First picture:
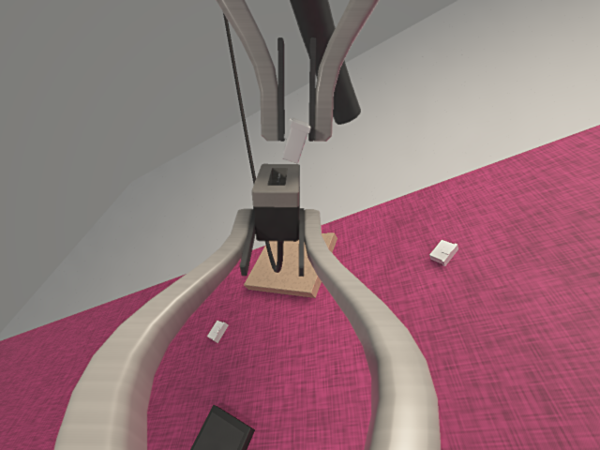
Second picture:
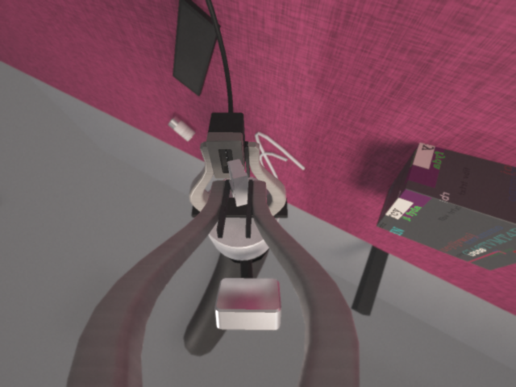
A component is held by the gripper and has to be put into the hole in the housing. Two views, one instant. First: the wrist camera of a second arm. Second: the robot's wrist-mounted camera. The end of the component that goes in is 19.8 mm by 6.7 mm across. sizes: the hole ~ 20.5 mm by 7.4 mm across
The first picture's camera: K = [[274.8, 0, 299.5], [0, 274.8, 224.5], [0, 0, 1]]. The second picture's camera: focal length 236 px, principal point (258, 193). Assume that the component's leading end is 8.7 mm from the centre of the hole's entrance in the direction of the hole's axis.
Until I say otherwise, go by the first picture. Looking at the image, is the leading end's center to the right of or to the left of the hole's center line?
right
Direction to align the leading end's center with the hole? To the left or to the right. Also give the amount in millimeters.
left, 5.4 mm
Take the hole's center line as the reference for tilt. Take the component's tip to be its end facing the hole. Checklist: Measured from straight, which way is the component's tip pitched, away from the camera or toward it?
The tip is pitched 6° toward the camera.
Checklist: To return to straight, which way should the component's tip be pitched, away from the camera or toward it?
The tip should be pitched 6° away from the camera.
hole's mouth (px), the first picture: (278, 176)
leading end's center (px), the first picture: (290, 156)
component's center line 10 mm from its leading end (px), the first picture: (297, 132)
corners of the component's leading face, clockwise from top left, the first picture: (283, 149), (297, 154), (298, 164), (281, 158)
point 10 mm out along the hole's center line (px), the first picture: (277, 153)
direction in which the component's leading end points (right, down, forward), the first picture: [-0.31, 0.86, 0.39]
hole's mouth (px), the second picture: (226, 161)
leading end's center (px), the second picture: (235, 173)
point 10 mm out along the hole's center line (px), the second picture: (225, 175)
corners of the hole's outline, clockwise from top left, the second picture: (217, 149), (231, 149), (234, 173), (222, 173)
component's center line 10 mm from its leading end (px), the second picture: (239, 186)
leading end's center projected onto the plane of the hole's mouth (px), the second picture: (236, 161)
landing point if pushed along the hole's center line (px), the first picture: (290, 176)
